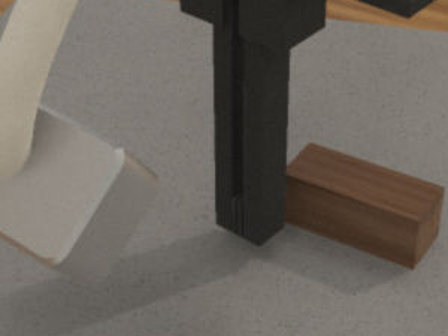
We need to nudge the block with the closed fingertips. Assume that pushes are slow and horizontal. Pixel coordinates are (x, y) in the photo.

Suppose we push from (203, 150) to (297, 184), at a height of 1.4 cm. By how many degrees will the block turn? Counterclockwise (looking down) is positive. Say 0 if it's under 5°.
0
